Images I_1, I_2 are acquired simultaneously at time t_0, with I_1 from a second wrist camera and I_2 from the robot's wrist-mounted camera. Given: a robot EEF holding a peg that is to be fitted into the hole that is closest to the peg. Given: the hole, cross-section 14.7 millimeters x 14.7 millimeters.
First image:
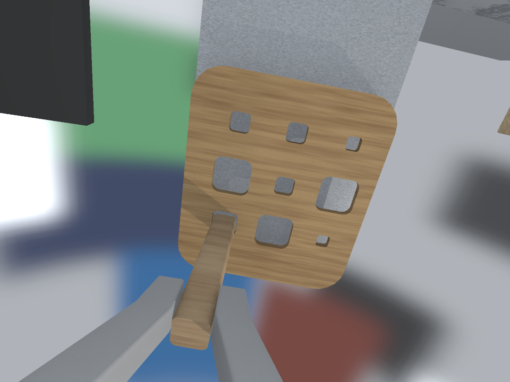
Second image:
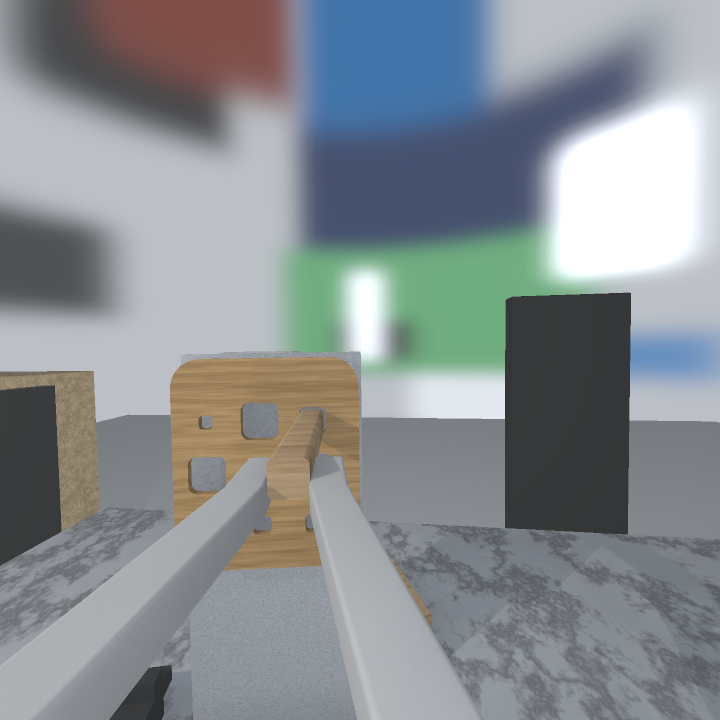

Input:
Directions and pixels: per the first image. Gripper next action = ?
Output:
It's lined up and straight, so push it straight in.
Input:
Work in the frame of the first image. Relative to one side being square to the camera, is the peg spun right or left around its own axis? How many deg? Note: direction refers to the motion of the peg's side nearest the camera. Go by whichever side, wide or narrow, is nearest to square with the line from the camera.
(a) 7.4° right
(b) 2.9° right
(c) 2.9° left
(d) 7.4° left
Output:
d
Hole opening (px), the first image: (224, 223)
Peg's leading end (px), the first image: (224, 224)
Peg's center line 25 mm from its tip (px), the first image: (216, 249)
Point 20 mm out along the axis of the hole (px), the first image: (218, 241)
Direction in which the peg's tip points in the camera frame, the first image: [0.05, -0.37, 0.93]
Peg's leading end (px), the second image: (312, 421)
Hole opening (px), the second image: (312, 420)
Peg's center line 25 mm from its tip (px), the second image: (306, 433)
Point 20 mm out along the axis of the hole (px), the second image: (309, 429)
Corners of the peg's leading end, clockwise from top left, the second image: (299, 409), (323, 409), (324, 432), (300, 433)
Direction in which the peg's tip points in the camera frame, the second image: [-0.05, -0.03, 1.00]
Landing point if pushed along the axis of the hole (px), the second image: (312, 420)
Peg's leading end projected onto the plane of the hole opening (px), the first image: (224, 223)
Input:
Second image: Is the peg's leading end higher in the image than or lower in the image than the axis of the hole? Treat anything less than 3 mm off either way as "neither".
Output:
neither
